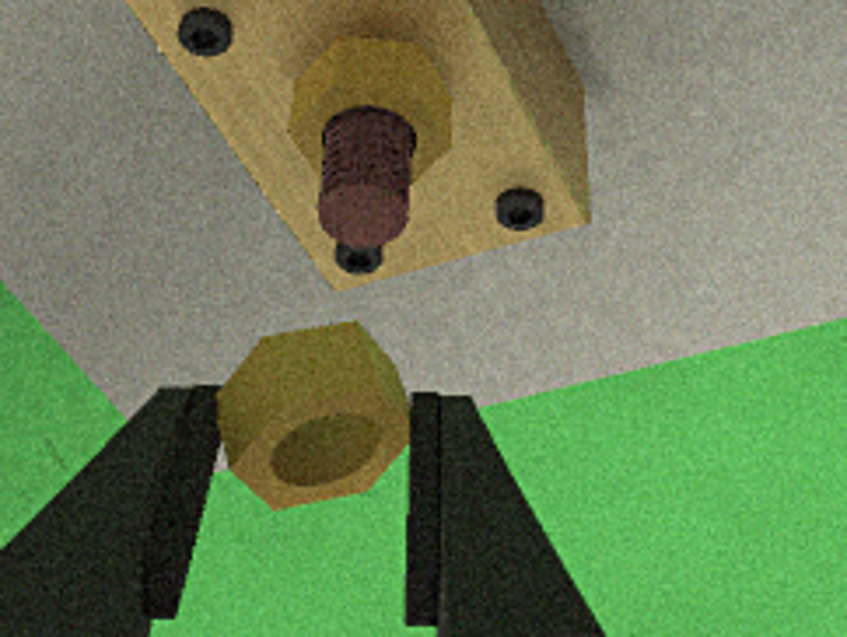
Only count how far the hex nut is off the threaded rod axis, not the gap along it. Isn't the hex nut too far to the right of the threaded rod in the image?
No
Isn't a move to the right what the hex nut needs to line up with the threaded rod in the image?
Yes
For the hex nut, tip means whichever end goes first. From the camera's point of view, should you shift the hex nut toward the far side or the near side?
The near side
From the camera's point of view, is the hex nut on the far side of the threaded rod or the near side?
The far side
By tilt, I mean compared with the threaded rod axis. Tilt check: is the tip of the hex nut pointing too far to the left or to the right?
left
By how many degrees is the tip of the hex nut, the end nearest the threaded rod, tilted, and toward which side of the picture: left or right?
19° to the left
